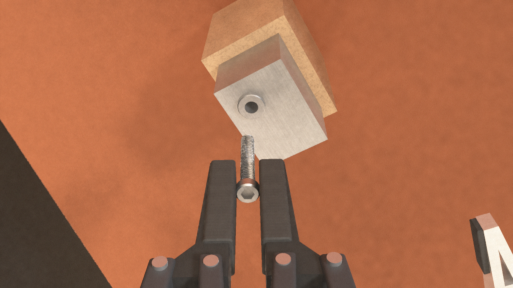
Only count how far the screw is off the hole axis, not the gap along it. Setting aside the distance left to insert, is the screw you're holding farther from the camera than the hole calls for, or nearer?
Farther
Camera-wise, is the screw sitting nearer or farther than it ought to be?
farther
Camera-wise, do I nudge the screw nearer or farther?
nearer
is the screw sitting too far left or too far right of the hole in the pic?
too far left
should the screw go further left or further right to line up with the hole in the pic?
further right
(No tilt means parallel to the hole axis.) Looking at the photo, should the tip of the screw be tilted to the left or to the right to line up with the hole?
To the right.
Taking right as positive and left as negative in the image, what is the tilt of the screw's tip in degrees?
-1.5°
